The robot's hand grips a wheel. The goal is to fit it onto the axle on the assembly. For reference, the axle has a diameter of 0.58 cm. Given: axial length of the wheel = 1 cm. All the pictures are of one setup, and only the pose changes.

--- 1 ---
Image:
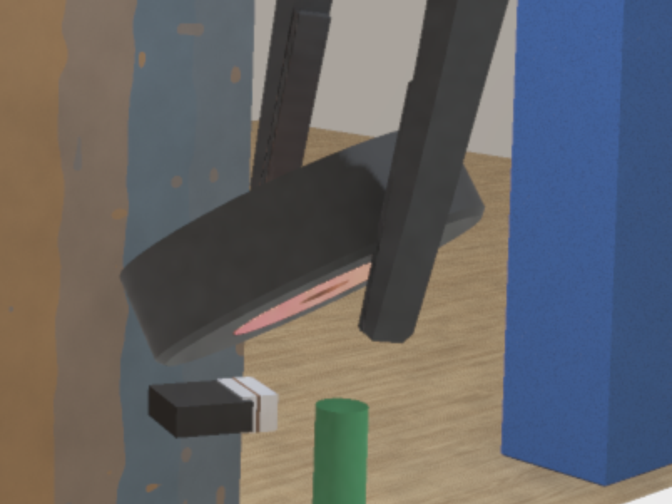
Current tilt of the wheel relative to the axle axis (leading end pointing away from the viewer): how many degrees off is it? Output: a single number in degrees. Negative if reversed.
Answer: -17
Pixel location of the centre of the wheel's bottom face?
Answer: [324, 292]
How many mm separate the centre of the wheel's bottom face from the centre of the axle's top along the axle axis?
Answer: 12.7 mm

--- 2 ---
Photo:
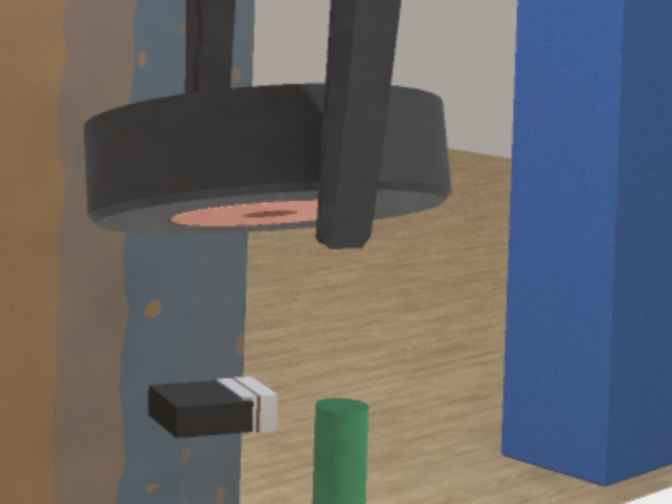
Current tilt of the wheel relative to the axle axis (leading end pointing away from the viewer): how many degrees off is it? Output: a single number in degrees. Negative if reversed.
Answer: -16
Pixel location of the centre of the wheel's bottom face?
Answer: [269, 213]
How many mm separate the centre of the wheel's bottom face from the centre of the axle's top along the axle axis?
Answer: 21.0 mm

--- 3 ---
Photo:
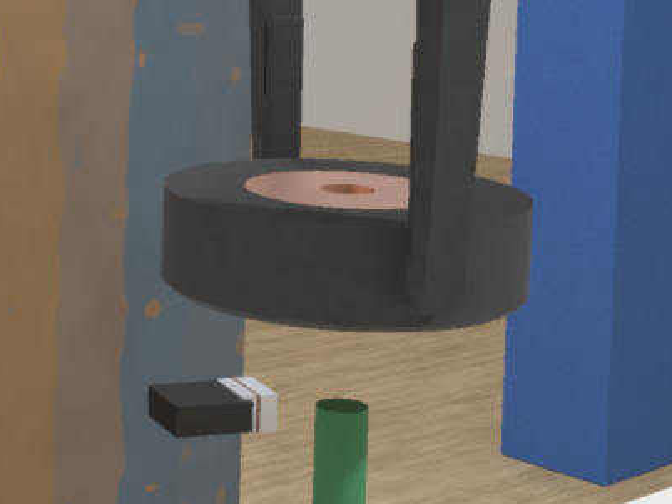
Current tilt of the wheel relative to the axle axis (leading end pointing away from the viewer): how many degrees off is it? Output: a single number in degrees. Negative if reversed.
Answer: 1
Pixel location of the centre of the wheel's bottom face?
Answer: [342, 286]
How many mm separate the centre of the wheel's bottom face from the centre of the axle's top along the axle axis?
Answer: 13.7 mm

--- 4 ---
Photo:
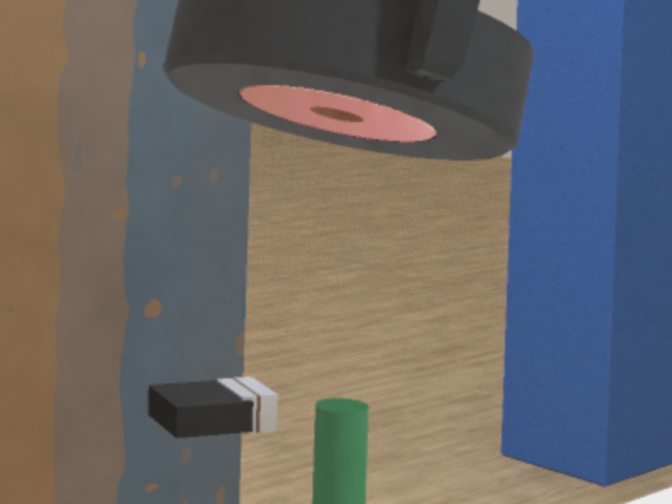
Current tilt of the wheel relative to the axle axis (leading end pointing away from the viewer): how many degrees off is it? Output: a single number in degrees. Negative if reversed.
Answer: -18
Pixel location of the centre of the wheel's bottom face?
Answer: [336, 114]
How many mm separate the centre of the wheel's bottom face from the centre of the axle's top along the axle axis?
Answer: 31.7 mm

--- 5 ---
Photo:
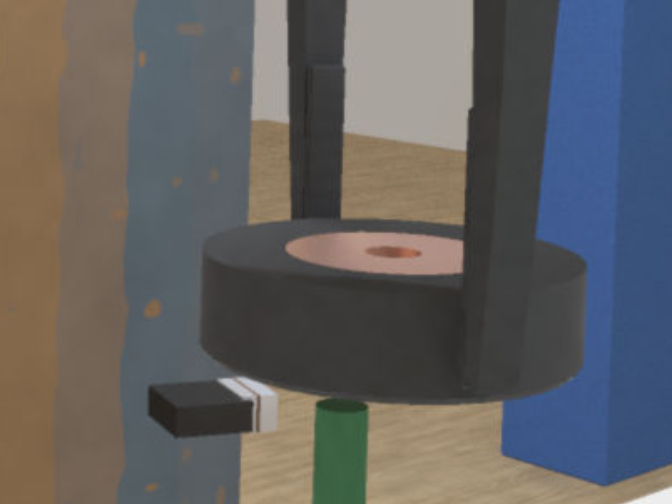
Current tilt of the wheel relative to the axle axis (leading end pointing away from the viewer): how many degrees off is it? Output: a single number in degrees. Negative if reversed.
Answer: 0
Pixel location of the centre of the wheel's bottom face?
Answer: [389, 354]
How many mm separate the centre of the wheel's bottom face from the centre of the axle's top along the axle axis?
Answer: 8.5 mm

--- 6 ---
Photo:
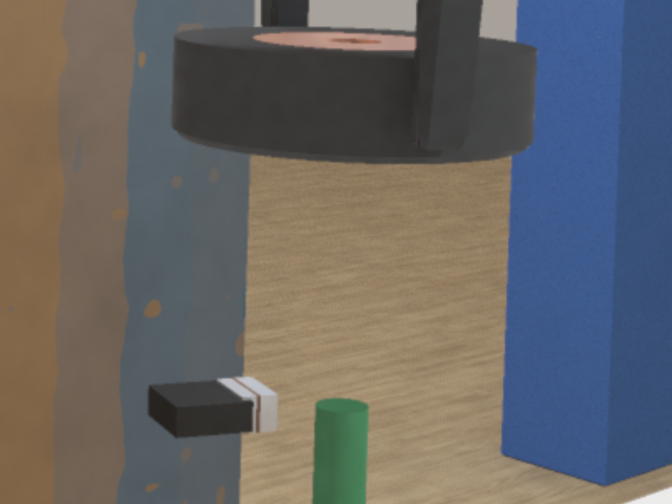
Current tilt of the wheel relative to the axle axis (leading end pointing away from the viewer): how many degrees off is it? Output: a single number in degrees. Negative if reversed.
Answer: 0
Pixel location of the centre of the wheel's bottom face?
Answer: [350, 137]
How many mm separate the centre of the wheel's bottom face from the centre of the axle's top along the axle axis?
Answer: 29.1 mm
